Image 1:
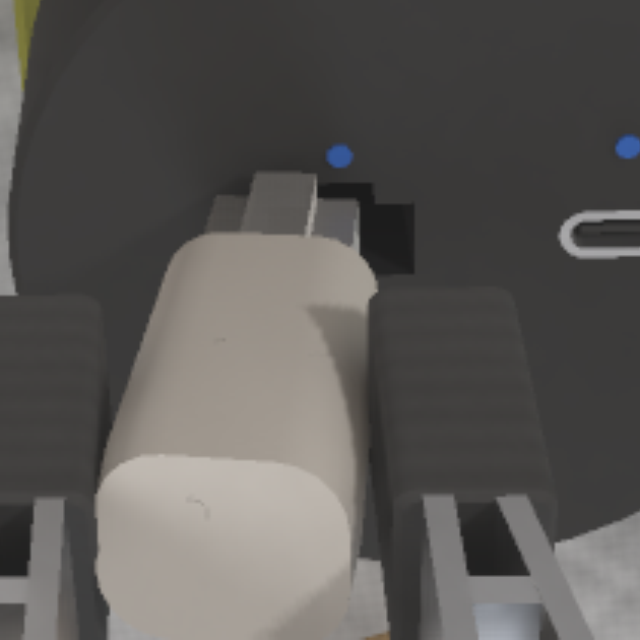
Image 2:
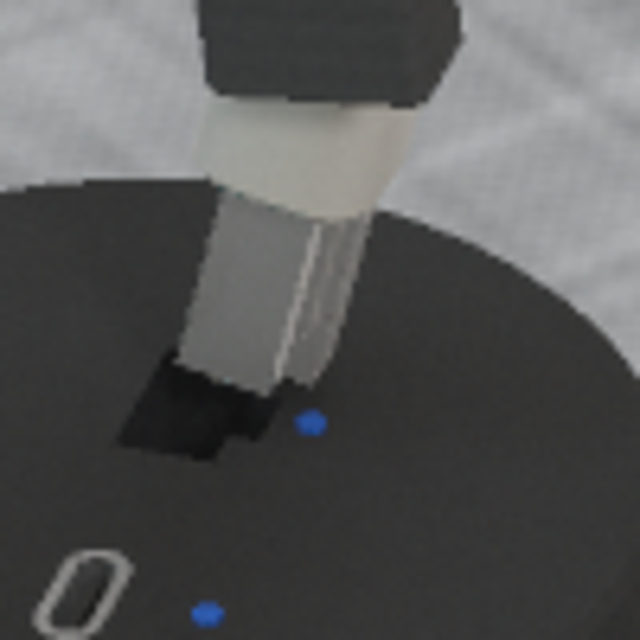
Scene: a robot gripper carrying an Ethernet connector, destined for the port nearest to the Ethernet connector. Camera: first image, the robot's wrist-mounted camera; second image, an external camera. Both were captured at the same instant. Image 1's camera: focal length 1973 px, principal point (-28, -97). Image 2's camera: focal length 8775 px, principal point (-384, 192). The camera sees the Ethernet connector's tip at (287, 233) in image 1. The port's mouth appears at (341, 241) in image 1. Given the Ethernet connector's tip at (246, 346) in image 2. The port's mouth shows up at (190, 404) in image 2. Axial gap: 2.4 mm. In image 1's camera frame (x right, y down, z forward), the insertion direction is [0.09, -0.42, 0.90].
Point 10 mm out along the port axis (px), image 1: (350, 313)
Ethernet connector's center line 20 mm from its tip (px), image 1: (265, 339)
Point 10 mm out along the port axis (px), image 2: (189, 282)
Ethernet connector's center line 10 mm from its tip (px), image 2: (280, 222)
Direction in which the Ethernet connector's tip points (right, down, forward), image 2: [-0.19, 0.84, 0.50]
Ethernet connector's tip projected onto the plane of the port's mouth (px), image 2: (246, 375)
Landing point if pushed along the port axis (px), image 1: (286, 217)
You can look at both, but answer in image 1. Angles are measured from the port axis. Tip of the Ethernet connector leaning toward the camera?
No
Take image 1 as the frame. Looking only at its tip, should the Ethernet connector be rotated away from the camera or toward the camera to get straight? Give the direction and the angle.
Toward the camera, 12.3°
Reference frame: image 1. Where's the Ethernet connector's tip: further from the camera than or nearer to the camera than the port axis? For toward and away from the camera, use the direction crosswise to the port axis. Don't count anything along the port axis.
Nearer
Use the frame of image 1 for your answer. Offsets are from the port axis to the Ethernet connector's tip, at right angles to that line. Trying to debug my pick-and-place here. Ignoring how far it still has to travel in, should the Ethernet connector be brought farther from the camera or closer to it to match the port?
Farther
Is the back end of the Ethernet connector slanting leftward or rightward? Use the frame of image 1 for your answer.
It slants leftward.
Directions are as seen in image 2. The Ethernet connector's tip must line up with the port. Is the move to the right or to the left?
Left
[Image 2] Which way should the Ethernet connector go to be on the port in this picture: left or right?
left
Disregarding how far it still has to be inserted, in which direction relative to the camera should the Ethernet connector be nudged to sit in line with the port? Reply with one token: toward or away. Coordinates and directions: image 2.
toward
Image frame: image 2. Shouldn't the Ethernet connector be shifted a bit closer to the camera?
Yes
